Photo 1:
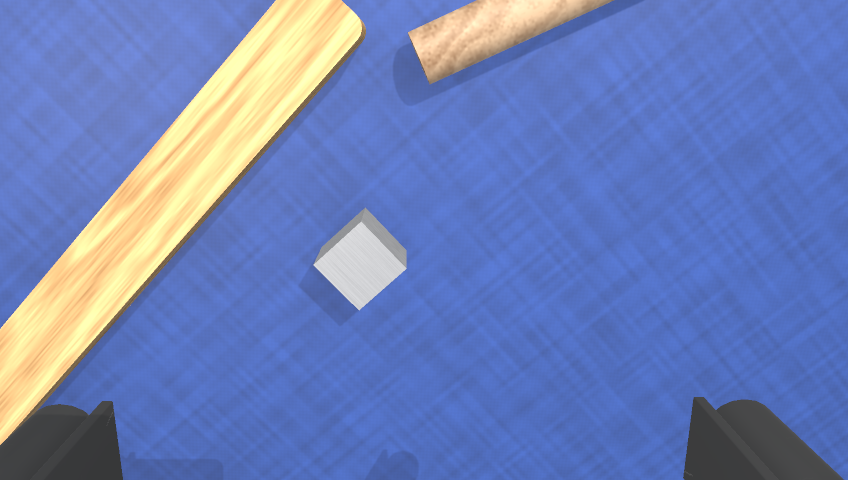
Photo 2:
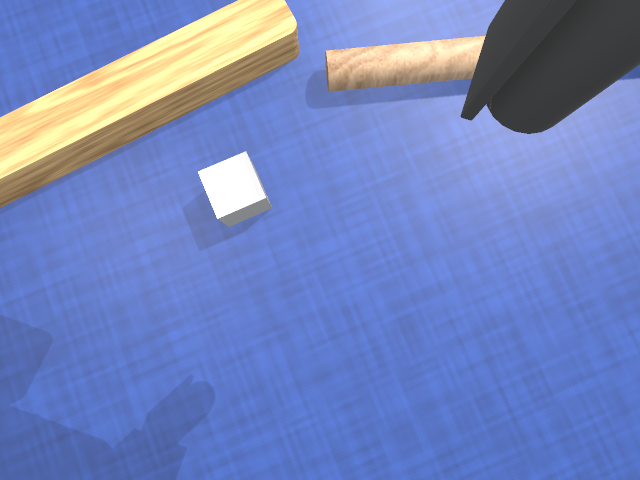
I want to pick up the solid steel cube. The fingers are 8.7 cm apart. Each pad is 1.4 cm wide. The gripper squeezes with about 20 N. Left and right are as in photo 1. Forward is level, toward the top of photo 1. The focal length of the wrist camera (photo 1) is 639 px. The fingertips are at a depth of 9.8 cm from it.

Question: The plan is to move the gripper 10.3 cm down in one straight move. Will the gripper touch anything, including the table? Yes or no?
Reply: No

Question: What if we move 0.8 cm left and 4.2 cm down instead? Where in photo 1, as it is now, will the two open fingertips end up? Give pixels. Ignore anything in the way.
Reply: [168, 331] and [569, 329]

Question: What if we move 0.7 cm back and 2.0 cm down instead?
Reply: [171, 412] and [638, 409]

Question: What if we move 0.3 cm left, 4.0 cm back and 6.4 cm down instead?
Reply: [233, 440] and [560, 437]

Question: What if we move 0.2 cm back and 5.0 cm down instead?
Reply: [215, 326] and [594, 324]

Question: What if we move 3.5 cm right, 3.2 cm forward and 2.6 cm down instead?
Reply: [358, 201] and [836, 201]

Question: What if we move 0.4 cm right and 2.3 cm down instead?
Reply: [193, 372] and [655, 369]
